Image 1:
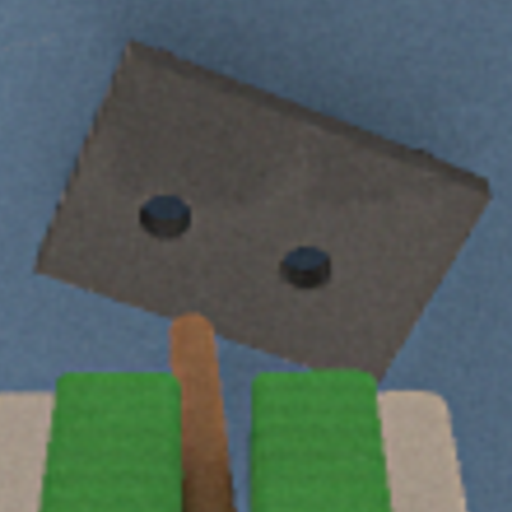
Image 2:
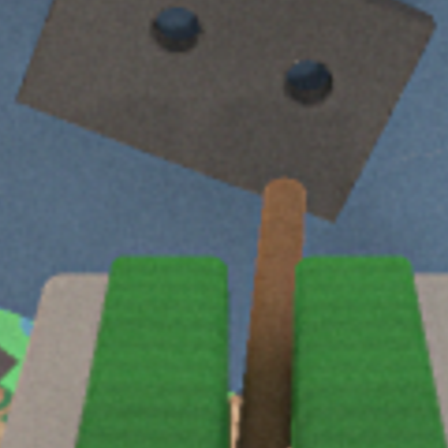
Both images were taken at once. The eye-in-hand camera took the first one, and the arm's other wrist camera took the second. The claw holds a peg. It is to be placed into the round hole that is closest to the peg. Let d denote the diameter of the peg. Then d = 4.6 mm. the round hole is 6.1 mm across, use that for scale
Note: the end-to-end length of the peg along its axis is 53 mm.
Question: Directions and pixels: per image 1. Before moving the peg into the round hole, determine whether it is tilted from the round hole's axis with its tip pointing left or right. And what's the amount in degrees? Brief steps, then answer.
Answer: Tip at (191, 332)
20 mm back along its center line: (202, 443)
If it were straight, that would be at (187, 461)
The difference has a component of 13.5 px right
At about 11.19 px/mm, that's 13.5 / 11.19 = 1.2 mm
Its back end leans asin(1.2 / 20) = 3° that way, so its tip points left
Final answer: left, 3 degrees

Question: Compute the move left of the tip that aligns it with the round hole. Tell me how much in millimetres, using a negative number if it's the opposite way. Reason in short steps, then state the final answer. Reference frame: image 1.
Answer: Tip at (191, 332), round hole at (165, 218)
Gap along the axis ≈ 25.2 mm
Pushed straight in, it lands at (194, 204)
Its miss has a component of 28.9 px right
Scale that way ≈ 8.71 px/mm
Offset = 28.9 / 8.71 = 3.3 mm
Final answer: 3.3

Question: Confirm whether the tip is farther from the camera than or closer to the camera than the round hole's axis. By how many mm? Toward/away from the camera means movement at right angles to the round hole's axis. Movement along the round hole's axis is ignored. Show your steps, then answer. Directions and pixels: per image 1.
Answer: Image 1: tip at (191, 332), round hole at (165, 218)
Image 2: tip at (285, 194), round hole at (308, 83)
Let g be the gap along the axis, d the offset away from image 1's camera, and s the offset to the right in image 1
s ≈ 3.3 mm
In image 1 it looks 11.2 mm out along the axis: 0.52 g + 0.85 d - 0.02 s = 11.2
In image 2 it looks 11.6 mm out along the axis: 0.4 g - 0.9 d - 0.14 s = 11.6
Solving: g = 25.2 mm, d = -2.2 mm
Final answer: closer, 2.2 mm

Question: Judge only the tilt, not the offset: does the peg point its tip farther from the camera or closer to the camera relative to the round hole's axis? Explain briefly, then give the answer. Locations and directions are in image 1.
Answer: If it were straight, the peg would be seen about 36° from end-on
It's seen about 30° from end-on
Its back end leans 36 - 30 = 6° closer to the camera, so its tip points farther from the camera
Final answer: farther

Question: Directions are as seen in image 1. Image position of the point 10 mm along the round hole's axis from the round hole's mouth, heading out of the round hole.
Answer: (162, 266)

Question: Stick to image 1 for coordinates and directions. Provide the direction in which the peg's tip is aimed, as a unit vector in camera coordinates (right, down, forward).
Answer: [-0.07, -0.47, 0.88]

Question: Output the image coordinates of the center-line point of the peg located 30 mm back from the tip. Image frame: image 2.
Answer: (268, 386)

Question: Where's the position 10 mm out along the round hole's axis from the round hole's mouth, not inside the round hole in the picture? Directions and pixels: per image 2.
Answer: (311, 117)

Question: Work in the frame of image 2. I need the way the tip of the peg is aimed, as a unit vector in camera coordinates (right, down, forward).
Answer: [0.07, -0.46, 0.89]

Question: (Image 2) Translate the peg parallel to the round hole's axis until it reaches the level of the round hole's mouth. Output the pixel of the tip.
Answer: (281, 98)

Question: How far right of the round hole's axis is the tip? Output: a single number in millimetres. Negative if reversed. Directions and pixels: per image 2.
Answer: -3.6

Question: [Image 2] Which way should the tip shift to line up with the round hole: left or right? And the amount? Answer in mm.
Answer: right, 3.6 mm
